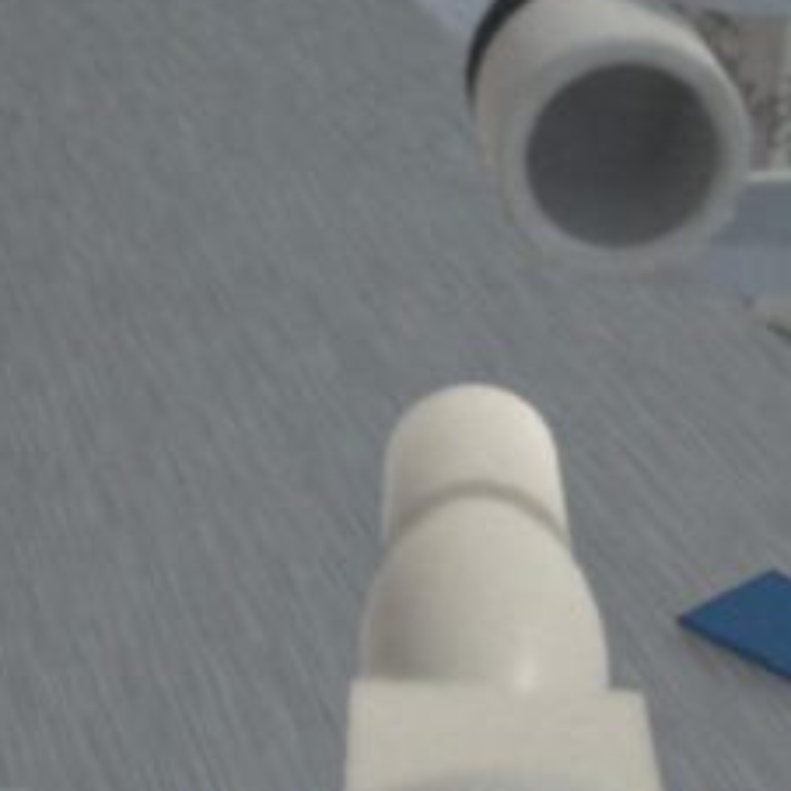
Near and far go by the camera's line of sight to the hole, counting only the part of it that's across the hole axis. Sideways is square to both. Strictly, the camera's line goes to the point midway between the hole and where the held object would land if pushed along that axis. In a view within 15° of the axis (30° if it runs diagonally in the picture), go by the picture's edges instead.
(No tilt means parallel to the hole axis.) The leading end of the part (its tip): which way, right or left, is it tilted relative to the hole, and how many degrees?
Right, 3°

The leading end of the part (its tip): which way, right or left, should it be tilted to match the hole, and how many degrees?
Left, 3°

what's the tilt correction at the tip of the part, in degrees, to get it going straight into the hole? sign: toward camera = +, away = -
+4°

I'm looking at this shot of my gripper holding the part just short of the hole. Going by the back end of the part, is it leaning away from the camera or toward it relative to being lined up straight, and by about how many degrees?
Toward the camera, 4°

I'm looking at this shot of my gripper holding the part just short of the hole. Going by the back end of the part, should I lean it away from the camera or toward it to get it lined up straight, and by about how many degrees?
Away from the camera, 4°

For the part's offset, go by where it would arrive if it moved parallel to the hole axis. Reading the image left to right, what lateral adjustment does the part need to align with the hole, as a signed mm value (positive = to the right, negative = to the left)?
+15.8 mm

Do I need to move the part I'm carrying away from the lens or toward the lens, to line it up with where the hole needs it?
I need to move it toward the lens.

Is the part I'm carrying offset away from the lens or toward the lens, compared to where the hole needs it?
It's offset away from the lens.

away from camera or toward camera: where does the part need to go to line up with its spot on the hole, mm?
toward camera, 14.4 mm
